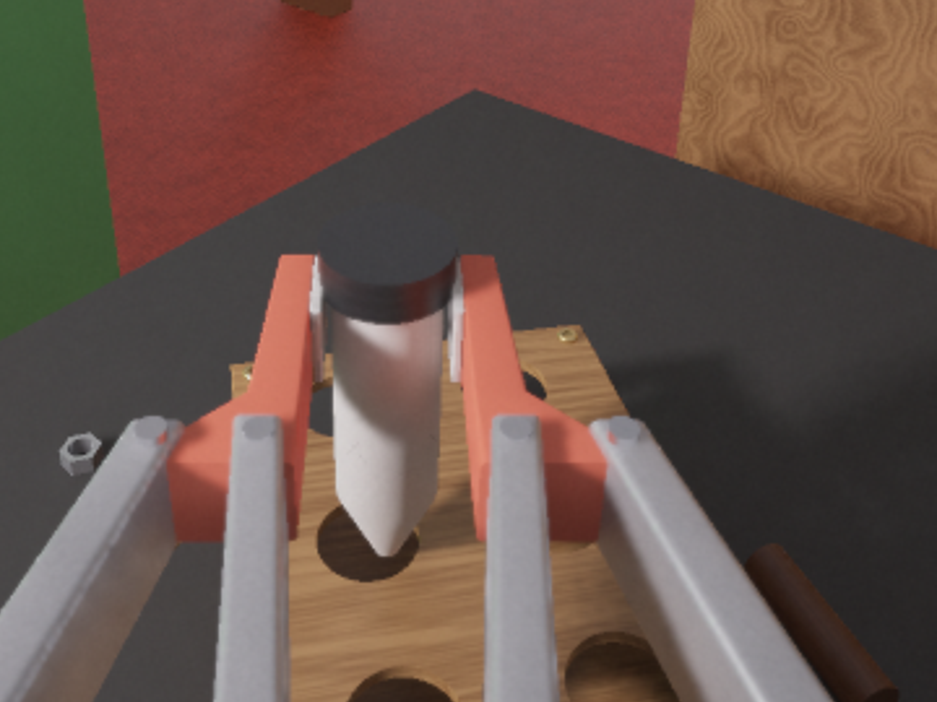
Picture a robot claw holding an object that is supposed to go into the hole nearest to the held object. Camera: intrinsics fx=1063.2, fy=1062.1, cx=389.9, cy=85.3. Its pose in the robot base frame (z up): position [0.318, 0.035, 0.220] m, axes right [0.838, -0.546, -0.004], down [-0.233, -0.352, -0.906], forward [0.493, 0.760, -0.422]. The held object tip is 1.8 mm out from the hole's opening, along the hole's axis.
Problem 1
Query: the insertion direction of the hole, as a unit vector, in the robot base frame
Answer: [0.00, 0.00, -1.00]
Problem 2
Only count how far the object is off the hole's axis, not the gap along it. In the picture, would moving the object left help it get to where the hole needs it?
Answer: Yes
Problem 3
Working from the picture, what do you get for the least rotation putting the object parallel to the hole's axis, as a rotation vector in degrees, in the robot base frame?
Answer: [-2, 1, 0]
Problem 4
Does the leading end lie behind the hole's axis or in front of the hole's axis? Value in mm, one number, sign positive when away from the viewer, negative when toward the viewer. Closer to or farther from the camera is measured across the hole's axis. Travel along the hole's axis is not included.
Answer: -4
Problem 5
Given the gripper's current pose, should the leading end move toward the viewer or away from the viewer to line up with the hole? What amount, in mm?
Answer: 4 mm away
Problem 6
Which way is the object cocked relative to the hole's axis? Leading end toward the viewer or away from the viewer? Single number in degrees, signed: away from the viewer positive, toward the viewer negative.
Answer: 2
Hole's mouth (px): [368, 538]
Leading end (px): [387, 546]
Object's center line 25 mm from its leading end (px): [387, 456]
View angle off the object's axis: 40°
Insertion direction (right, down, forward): [0.00, 0.91, 0.42]
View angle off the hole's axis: 42°
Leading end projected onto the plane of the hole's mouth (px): [387, 552]
